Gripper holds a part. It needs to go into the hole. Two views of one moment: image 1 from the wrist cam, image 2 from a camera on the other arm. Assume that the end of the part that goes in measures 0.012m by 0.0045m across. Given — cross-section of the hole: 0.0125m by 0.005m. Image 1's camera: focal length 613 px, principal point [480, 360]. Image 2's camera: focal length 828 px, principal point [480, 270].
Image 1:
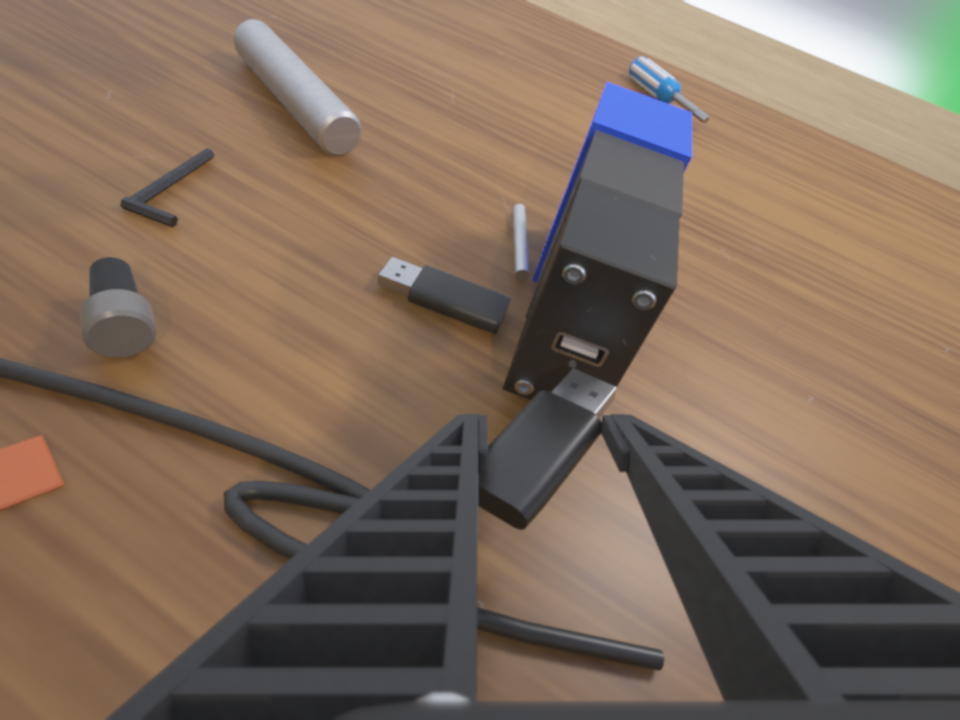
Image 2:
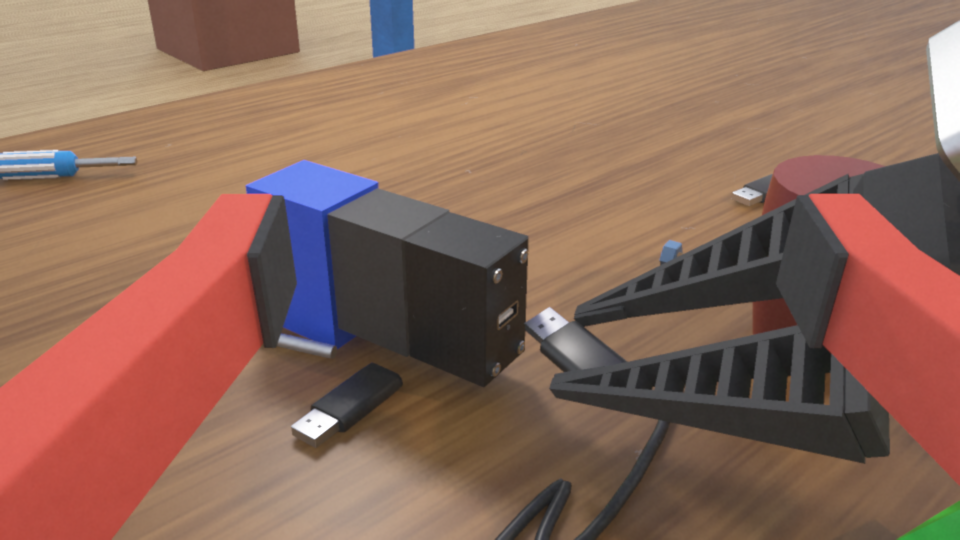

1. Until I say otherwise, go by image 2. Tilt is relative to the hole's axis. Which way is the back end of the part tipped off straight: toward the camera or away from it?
The back end is tipped toward the camera.
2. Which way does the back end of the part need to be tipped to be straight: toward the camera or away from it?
The back end needs to be tipped away from the camera.
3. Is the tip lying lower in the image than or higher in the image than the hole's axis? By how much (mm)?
2 mm higher
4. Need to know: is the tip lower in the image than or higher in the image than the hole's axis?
Higher
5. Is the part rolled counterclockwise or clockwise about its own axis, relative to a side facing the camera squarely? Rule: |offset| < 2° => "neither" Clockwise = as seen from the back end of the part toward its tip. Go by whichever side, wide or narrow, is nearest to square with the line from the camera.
Clockwise
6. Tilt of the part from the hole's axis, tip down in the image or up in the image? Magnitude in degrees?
16° up
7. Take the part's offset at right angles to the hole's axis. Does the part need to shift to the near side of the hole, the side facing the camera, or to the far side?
near
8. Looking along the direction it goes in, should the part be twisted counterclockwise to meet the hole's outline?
No.
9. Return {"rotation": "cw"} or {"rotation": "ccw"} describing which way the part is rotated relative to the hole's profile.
{"rotation": "ccw"}
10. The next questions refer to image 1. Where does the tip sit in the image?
[593, 383]
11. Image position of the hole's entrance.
[579, 349]
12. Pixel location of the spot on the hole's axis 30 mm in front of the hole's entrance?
[561, 432]
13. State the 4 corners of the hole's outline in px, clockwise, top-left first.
[560, 334], [606, 351], [598, 364], [554, 347]
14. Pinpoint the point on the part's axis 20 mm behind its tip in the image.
[552, 432]
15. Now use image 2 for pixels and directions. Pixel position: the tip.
[537, 318]
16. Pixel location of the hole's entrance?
[508, 315]
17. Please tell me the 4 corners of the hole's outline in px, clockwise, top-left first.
[498, 317], [517, 301], [516, 313], [498, 328]
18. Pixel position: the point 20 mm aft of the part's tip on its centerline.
[573, 348]
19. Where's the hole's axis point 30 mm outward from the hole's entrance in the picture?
[580, 341]
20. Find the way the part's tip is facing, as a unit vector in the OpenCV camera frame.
[-0.57, -0.48, 0.66]
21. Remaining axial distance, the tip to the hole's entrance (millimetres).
9 mm
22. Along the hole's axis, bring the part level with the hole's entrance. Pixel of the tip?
[515, 311]
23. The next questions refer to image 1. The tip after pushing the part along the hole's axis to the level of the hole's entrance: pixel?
[598, 360]
